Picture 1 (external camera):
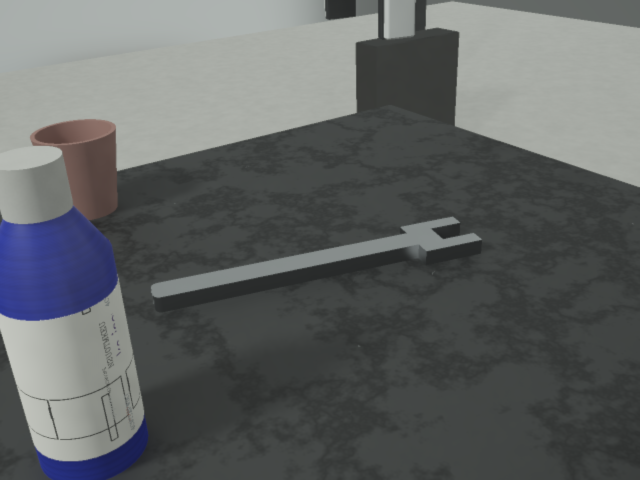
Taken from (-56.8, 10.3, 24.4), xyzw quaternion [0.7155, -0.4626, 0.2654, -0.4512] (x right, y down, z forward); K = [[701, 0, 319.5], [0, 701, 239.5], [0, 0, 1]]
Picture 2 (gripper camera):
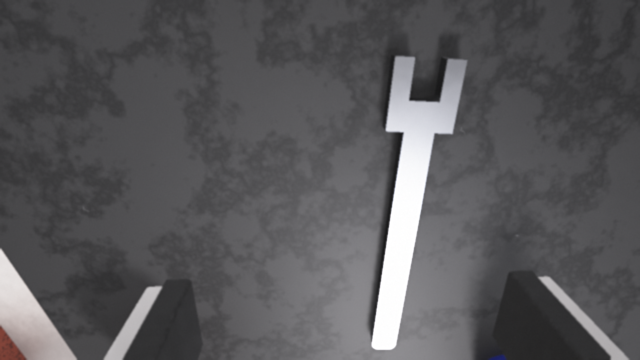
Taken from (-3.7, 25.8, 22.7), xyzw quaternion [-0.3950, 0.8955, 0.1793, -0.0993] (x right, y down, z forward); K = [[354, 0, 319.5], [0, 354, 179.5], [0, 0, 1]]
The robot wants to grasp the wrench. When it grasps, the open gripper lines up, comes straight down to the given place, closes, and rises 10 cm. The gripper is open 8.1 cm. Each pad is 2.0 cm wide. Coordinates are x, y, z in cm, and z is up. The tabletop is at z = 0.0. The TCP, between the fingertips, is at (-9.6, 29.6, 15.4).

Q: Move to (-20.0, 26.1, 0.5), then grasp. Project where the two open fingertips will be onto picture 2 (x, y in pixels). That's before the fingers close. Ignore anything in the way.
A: (400, 212) and (510, 210)

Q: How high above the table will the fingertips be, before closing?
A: 0.5 cm

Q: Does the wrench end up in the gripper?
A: No

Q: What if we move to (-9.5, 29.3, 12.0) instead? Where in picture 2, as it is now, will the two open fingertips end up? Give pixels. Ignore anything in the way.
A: (228, 233) and (458, 229)

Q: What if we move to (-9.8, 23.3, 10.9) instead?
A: (362, 120) and (594, 118)

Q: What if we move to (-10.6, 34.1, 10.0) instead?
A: (184, 289) and (365, 284)

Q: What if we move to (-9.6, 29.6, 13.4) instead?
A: (215, 266) and (468, 260)

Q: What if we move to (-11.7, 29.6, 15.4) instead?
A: (256, 354) and (536, 345)

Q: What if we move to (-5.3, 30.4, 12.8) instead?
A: (93, 185) and (364, 180)

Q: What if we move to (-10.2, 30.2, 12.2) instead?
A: (225, 265) and (450, 260)
